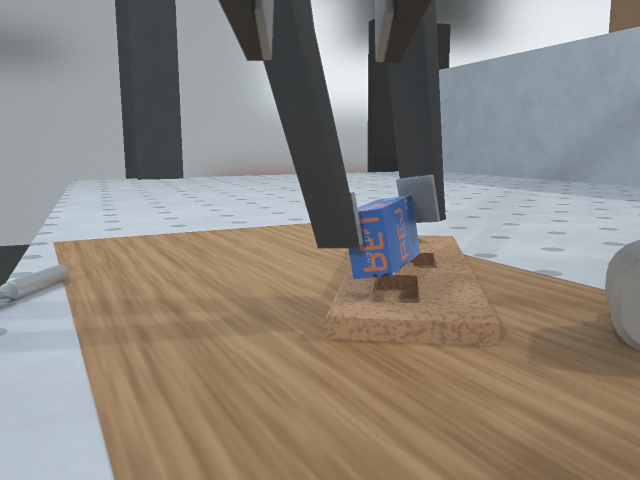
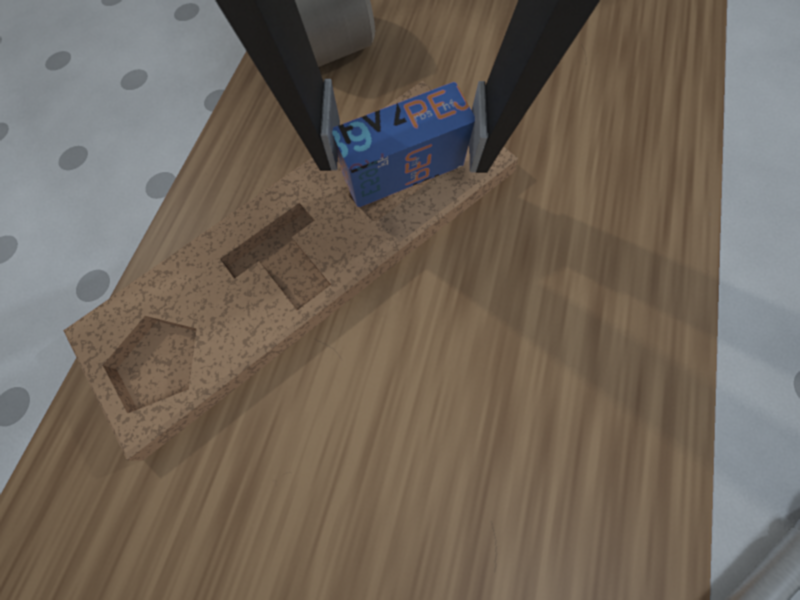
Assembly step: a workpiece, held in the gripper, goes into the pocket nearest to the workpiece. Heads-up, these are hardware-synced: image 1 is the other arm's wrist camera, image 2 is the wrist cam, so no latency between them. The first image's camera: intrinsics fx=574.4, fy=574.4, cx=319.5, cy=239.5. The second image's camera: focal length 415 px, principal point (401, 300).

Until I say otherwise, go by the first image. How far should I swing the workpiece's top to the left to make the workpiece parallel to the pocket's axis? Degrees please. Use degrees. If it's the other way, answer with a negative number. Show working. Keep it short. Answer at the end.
Leading end at (389, 264)
20 mm back along its center line: (382, 220)
If it were straight, that would be at (389, 220)
The difference has a component of 7.6 px to the left
At about 2.3 px/mm, that's 7.6 / 2.3 = 3.3 mm
Its top leans asin(3.3 / 20) = 9° that way, so its leading end points to the right
Answer: -9
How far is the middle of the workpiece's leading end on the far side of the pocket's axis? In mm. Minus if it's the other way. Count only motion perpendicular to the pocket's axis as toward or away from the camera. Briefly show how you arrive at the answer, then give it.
The first image: leading end at (389, 264), pocket at (396, 287)
The second image: leading end at (403, 168), pocket at (405, 175)
Let g be the gap along the axis, d the offset away from the first image's camera, and s the offset to the right in the first image
s ≈ -3.2 mm
In the first image it looks 9.8 mm out along the axis: 0.97 g + 0.24 d = 9.8
In the second image it looks -0.4 mm across the axis (right is positive): -0.83 d - 0.56 s = -0.4
Solving: g = 9.4 mm, d = 2.6 mm
Answer: 2.6
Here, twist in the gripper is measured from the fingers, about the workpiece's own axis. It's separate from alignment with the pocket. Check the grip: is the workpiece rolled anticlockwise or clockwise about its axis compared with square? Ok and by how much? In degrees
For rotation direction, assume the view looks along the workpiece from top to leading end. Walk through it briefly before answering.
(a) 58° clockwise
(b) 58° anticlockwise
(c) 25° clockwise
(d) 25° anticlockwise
Across its leading end, its midline runs from (370, 266) to (407, 263)
Square in the fingers, that would run from (375, 264) to (403, 265)
So it's rolled about 25° anticlockwise
Answer: d
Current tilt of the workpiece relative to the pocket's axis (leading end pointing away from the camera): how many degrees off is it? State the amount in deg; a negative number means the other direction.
-1
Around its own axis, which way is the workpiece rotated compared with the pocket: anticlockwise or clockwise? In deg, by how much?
16° clockwise
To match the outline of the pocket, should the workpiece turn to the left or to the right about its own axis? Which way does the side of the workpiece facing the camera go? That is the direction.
right
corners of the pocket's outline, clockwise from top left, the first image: (376, 274), (417, 275), (419, 303), (370, 301)
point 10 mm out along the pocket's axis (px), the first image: (396, 265)
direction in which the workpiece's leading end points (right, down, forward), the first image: [0.17, 0.98, 0.13]
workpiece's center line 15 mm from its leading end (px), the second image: (403, 146)
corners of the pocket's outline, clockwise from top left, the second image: (346, 193), (433, 130), (463, 156), (374, 223)
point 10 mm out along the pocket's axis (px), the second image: (403, 159)
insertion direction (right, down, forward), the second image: [0.09, 0.36, 0.93]
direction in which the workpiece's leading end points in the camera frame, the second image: [0.00, 0.23, 0.97]
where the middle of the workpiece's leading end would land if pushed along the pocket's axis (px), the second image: (405, 183)
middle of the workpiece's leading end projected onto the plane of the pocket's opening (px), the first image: (388, 285)
